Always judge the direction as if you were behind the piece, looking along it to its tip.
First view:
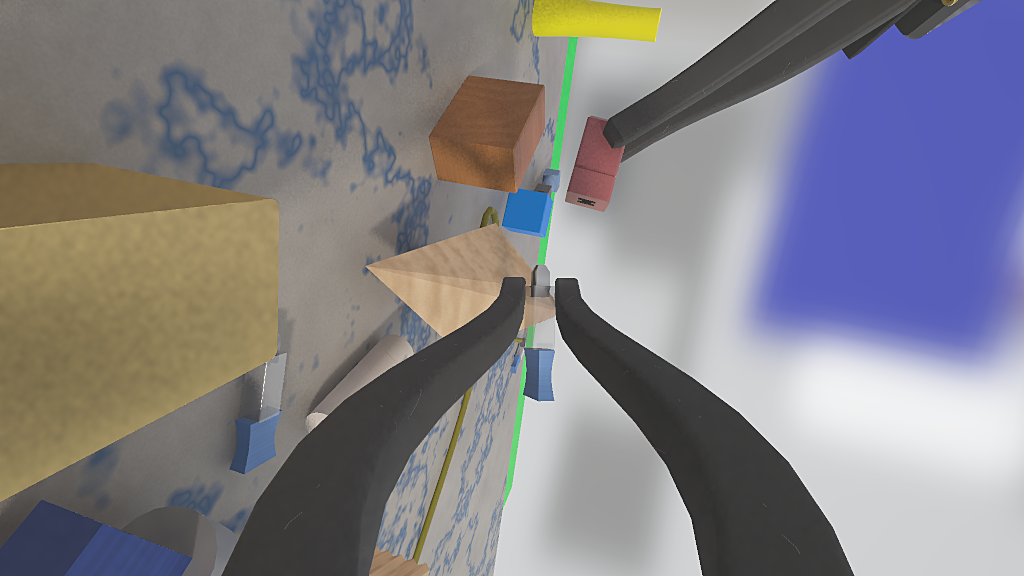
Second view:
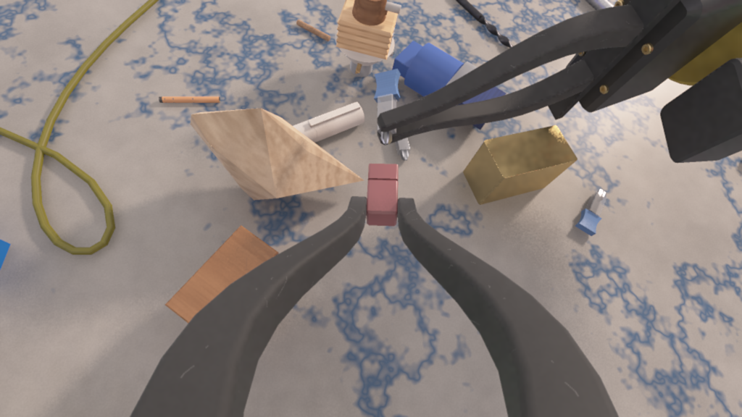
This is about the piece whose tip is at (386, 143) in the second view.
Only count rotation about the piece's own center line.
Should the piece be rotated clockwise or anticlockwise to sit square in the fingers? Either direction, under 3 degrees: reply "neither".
Anticlockwise
